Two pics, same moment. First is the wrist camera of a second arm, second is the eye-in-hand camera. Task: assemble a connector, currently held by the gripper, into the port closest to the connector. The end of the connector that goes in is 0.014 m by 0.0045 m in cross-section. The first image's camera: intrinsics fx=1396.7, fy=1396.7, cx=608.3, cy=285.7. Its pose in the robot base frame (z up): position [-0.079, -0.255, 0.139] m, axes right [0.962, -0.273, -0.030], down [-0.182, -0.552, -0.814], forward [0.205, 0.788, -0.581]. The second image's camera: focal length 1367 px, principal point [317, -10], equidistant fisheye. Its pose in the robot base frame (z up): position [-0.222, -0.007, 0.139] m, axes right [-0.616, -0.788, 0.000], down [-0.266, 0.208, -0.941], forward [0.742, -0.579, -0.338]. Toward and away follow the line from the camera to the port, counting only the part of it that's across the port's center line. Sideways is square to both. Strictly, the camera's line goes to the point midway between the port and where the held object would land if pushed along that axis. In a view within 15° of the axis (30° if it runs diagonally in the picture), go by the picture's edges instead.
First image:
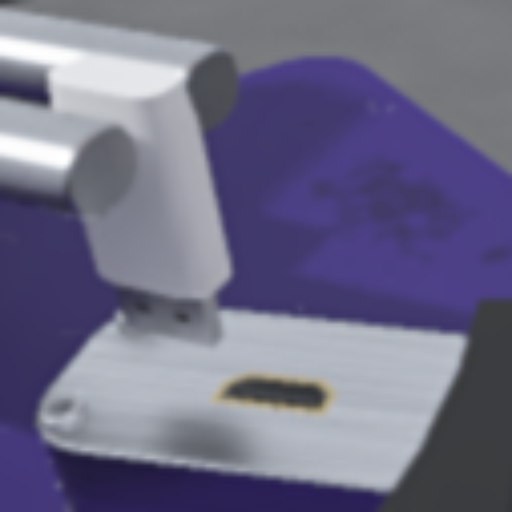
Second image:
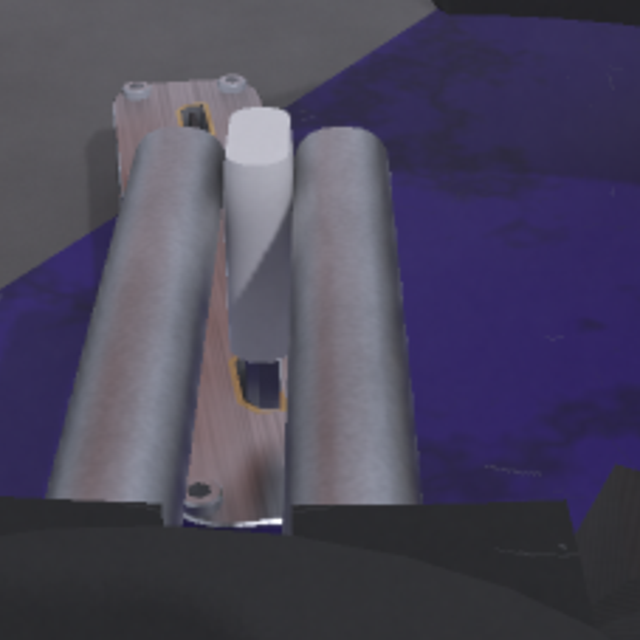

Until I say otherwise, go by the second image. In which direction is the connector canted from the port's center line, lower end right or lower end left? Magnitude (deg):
0°
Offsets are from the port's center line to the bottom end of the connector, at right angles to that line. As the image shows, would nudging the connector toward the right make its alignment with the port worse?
Yes
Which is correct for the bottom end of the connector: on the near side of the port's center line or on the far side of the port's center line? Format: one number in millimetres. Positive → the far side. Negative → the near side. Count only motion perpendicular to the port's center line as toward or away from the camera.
-12.4
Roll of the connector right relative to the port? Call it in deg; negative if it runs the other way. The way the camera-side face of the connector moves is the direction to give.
-10
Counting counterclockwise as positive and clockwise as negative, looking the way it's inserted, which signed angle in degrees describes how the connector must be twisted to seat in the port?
10°
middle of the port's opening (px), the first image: [277, 392]
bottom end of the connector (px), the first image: [179, 329]
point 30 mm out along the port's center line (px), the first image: [236, 204]
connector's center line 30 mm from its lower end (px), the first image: [128, 131]
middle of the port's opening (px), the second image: [256, 379]
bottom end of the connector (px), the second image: [265, 380]
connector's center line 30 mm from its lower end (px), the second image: [259, 188]
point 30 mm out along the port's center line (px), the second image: [251, 203]
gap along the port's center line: 8.9 mm
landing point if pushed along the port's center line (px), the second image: [266, 430]
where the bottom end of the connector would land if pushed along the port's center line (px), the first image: [193, 381]
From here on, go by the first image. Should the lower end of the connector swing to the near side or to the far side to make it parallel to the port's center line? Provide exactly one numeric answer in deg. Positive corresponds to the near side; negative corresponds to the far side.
0
